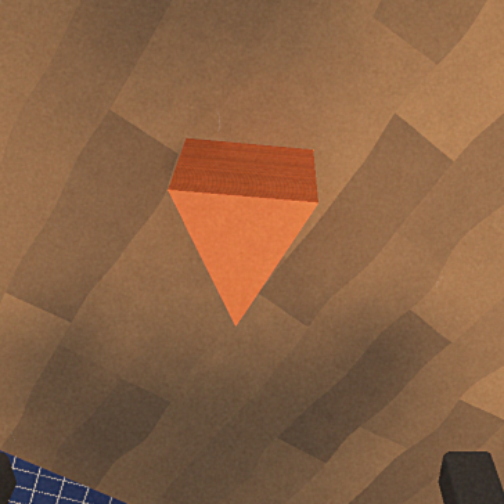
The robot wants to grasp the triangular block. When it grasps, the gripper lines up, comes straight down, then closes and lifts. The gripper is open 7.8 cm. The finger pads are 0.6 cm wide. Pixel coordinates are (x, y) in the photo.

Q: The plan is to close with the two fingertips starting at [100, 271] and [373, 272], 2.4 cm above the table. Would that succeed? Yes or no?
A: Yes
